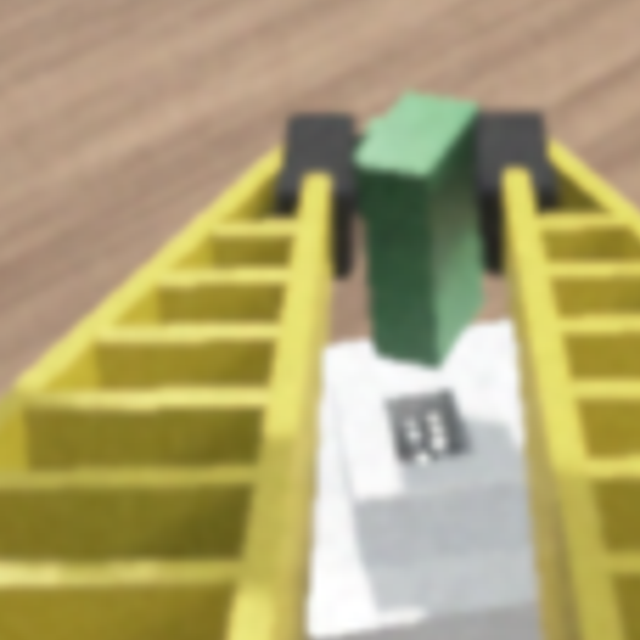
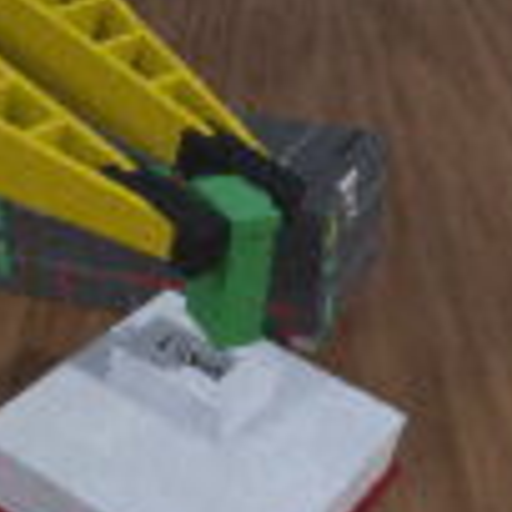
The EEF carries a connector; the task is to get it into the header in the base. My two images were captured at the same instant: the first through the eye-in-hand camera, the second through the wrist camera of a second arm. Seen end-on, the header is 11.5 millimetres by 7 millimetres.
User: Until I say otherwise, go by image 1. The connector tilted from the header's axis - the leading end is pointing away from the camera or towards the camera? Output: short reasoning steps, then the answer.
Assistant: If it were straight, the connector would be seen about 60° from end-on
It's seen about 55° from end-on
Its rear end leans 60 - 55 = 5° towards the camera, so its leading end points away from the camera
So: Away
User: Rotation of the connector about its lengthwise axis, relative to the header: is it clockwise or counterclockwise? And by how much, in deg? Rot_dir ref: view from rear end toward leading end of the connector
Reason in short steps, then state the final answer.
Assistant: Across its leading end, its midline runs from [396, 327] to [463, 340]
Matched to the header, that would run from [394, 338] to [465, 328]
So it's rolled about 31° clockwise
So: Clockwise, 31 degrees
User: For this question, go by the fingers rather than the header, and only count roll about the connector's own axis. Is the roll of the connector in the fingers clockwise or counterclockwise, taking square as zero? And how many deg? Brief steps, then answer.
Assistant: Across its leading end, its midline runs from [396, 327] to [463, 340]
Square in the fingers, that would run from [393, 335] to [465, 331]
So it's rolled about 23° clockwise
So: Clockwise, 23 degrees
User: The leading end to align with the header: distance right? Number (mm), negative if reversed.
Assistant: -1.0
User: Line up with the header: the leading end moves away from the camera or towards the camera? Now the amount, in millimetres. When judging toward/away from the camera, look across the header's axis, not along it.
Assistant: Towards, 3.5 mm
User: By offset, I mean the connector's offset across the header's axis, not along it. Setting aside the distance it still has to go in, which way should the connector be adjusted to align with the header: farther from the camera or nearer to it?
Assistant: Nearer
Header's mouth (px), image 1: [426, 424]
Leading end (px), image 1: [429, 333]
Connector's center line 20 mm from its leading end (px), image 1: [416, 142]
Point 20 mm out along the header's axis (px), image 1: [408, 227]
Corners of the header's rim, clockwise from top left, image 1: [380, 396], [454, 386], [474, 453], [396, 464]
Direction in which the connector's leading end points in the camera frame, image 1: [0.06, 0.88, 0.47]
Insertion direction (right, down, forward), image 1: [0.08, 0.92, 0.38]
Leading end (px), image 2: [220, 328]
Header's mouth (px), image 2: [198, 352]
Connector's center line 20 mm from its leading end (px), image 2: [234, 203]
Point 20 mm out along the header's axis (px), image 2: [221, 239]
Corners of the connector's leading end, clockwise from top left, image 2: [183, 312], [223, 304], [259, 344], [217, 353]
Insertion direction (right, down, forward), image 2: [-0.15, 0.72, 0.68]
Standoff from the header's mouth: 7.3 mm
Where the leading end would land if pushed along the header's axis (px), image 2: [212, 367]
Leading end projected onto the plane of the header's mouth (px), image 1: [435, 402]
